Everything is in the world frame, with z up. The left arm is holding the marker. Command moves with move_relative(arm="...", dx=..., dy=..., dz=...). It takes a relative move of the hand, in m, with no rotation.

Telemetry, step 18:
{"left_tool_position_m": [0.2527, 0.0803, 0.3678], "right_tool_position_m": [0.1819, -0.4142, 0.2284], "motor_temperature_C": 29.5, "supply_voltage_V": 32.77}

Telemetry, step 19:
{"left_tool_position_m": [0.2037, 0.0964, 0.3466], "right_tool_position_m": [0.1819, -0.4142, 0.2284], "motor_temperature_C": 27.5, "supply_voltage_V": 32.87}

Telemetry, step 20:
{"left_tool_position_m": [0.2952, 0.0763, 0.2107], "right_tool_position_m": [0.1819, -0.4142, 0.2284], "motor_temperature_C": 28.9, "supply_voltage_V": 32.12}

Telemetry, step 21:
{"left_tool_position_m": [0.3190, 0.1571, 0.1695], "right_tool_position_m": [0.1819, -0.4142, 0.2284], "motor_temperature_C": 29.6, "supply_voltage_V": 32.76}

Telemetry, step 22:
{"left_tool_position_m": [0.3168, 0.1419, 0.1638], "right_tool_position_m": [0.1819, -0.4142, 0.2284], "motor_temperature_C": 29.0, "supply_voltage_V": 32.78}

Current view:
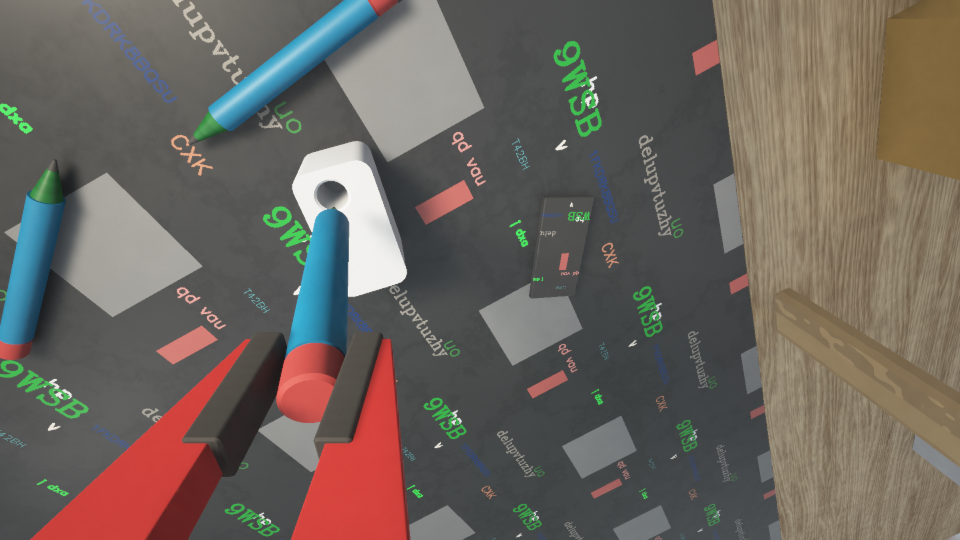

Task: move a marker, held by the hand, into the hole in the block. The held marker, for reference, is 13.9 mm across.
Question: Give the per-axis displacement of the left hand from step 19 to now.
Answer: [0.1131, 0.0455, -0.1828]
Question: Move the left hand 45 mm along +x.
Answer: move_relative(arm="left", dx=0.0450, dy=0.0000, dz=0.0000)
